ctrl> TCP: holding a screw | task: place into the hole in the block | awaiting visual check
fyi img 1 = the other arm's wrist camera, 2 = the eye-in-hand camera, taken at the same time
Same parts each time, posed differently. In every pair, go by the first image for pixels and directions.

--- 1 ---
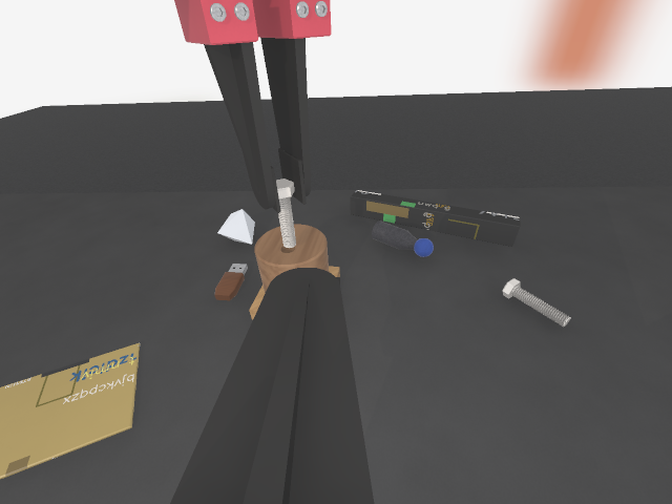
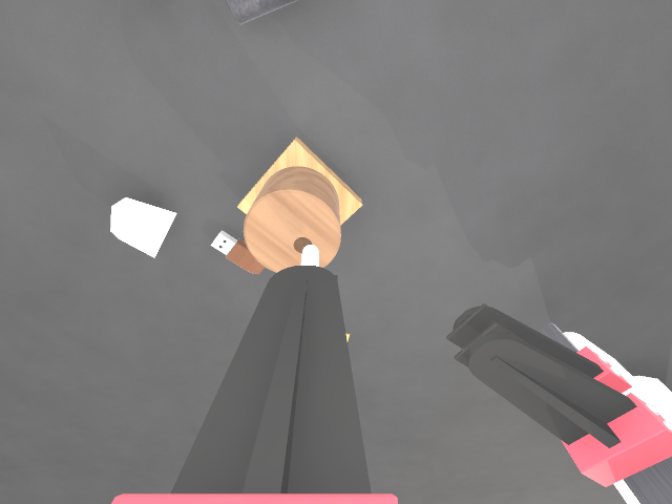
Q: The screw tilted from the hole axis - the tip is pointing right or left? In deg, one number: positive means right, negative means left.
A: 0
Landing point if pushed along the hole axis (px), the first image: [291, 251]
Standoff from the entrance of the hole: 6 mm

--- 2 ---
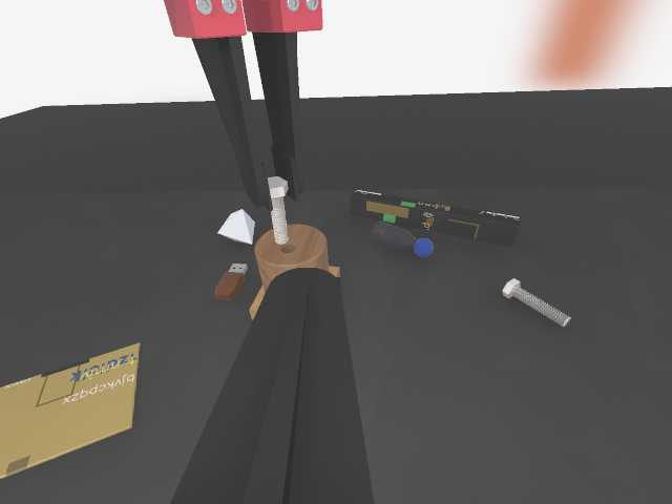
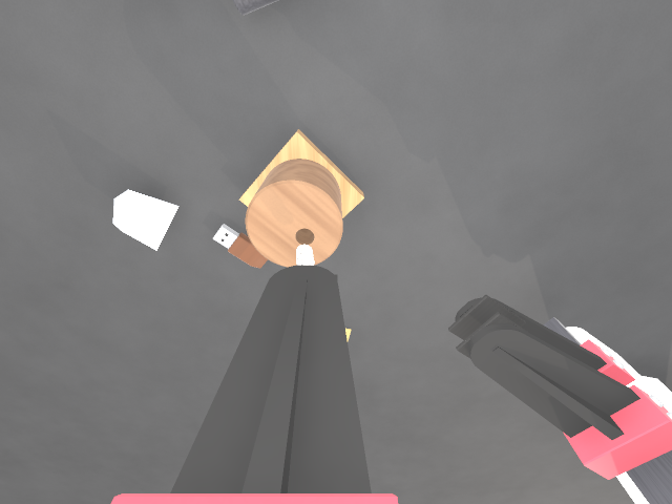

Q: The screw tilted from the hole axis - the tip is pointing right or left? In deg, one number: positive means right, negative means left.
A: -2
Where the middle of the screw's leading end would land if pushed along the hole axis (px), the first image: [283, 250]
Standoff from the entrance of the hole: 8 mm

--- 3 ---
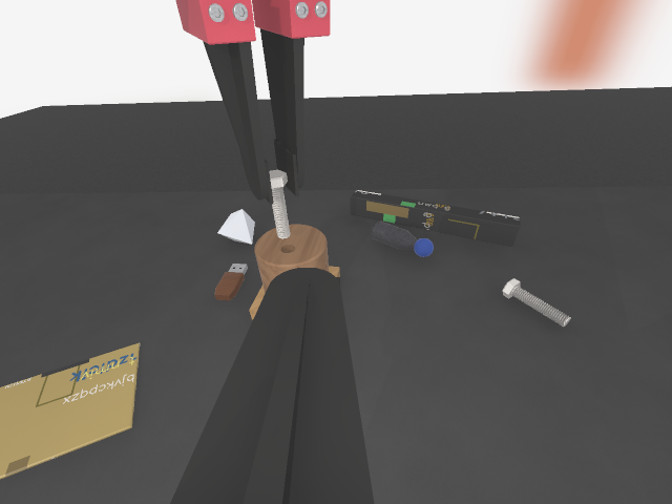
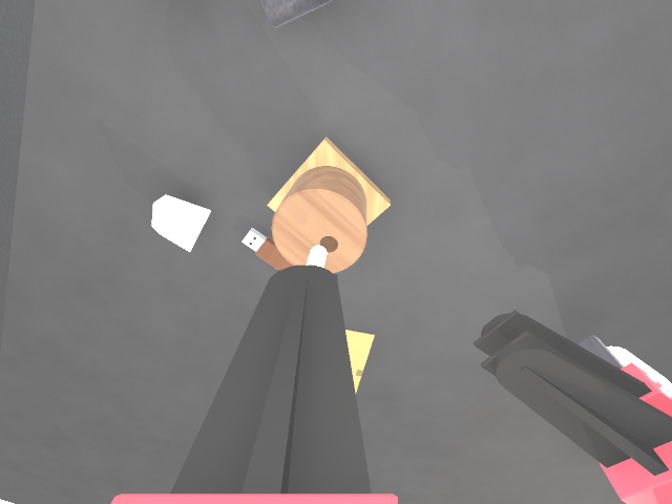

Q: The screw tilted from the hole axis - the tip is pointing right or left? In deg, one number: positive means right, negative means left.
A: 0
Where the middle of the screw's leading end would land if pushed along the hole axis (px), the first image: [285, 245]
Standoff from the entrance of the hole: 8 mm

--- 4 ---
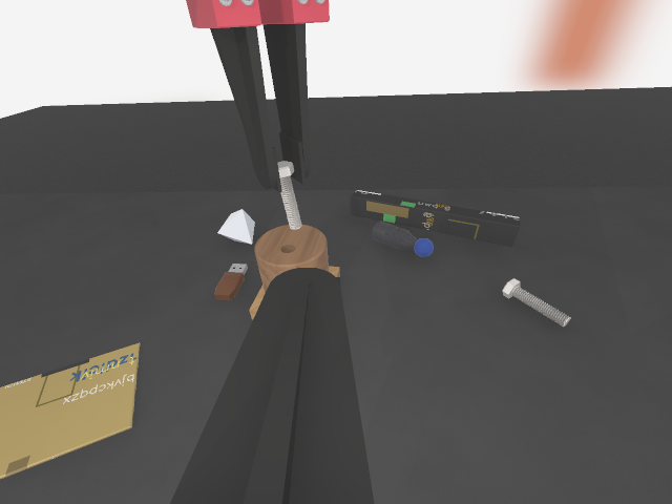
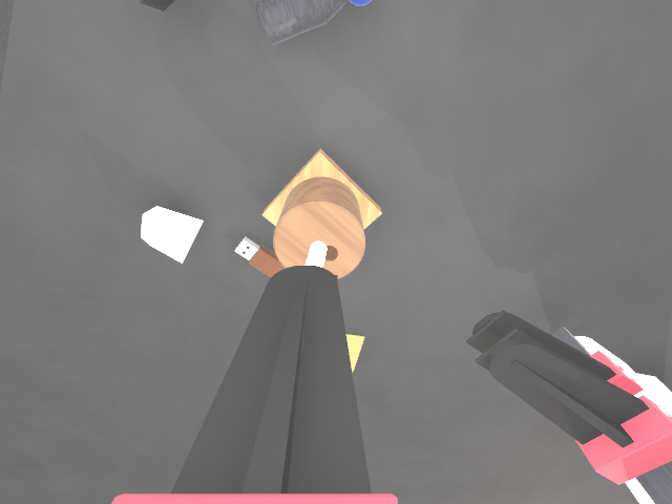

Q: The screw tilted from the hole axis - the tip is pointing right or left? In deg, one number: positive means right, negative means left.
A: 6
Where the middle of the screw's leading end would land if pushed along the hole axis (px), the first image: [297, 240]
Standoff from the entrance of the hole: 10 mm
